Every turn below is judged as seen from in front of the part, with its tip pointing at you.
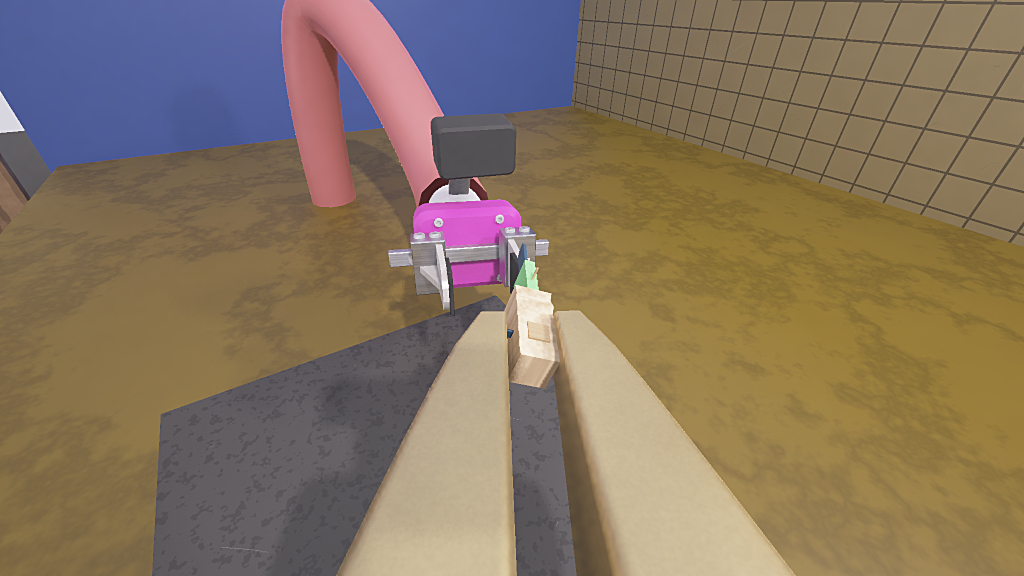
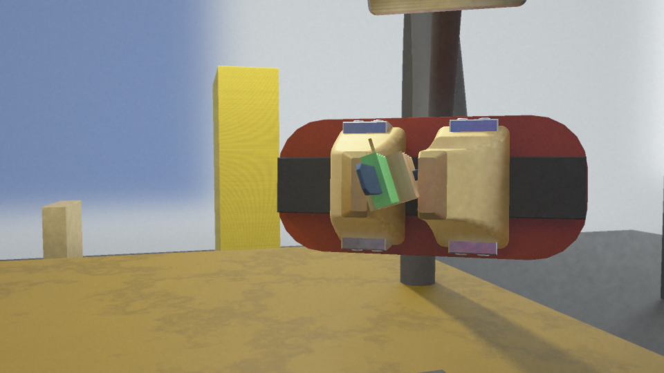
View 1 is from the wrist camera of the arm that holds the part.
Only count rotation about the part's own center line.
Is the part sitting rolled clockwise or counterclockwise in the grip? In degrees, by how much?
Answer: counterclockwise, 18°
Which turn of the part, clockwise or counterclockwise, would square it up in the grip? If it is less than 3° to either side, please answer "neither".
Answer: clockwise
